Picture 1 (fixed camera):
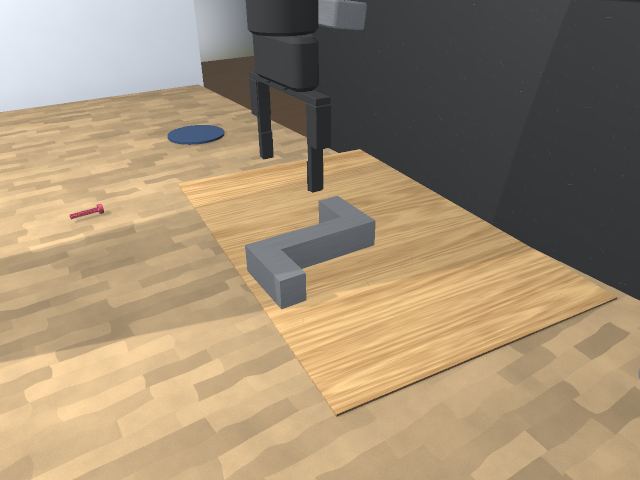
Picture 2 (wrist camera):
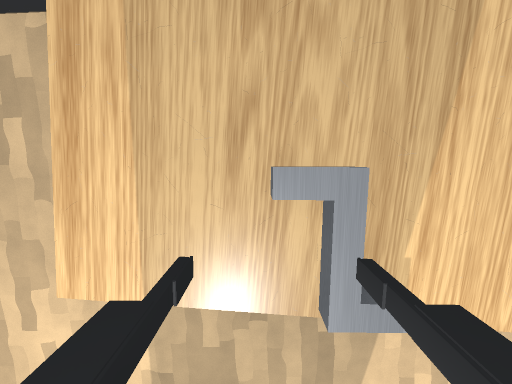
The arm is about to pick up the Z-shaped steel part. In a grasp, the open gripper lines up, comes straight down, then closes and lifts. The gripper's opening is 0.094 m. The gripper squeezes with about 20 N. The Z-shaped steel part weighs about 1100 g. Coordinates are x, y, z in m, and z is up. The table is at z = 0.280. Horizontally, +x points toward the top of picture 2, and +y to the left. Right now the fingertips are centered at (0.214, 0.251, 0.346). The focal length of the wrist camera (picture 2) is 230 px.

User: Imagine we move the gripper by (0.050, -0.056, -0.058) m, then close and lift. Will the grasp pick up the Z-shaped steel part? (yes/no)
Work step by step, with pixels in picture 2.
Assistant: Open fingertips: (281, 175) and (400, 176)
Their height above the table: 0.009 m
Way in: a finger hits the Z-shaped steel part at (282, 184).
Answer: no

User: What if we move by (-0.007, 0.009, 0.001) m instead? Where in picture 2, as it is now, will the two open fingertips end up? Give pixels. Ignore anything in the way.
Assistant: (178, 277) and (340, 279)

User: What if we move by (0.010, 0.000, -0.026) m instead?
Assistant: (203, 235) and (340, 237)
